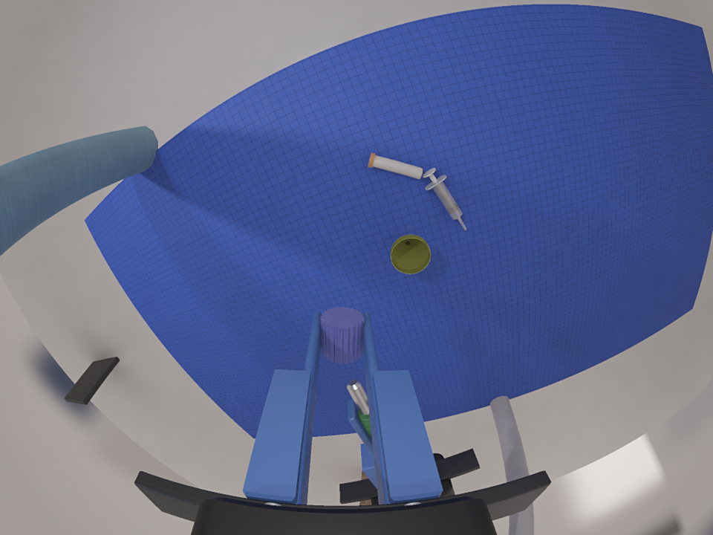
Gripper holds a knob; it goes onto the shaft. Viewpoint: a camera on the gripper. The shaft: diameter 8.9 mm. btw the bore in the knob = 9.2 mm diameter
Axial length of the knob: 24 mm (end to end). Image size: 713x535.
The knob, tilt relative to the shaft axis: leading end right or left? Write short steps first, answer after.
Leading end at [342, 351]
20 mm back along its center line: [342, 322]
If it were straight, that would be at [329, 324]
The difference has a component of 12.5 px right
At about 1.78 px/mm, that's 12.5 / 1.78 = 7.0 mm
Its tail end leans asin(7.0 / 20) = 20° that way, so its leading end points left
Answer: Left
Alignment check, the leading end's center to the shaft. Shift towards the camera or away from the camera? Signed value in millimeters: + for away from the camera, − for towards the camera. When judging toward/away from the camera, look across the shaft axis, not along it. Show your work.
Leading end at [342, 351], shaft at [352, 382]
Gap along the axis ≈ 13.7 mm
Pushed straight on, it lands at [350, 367]
Its miss has a component of 14.5 px away from the camera
Scale that way ≈ 1.03 px/mm
Offset = 14.5 / 1.03 = 14.1 mm
Answer: -14.1
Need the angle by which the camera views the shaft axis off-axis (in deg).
50
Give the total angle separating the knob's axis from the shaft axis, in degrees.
21
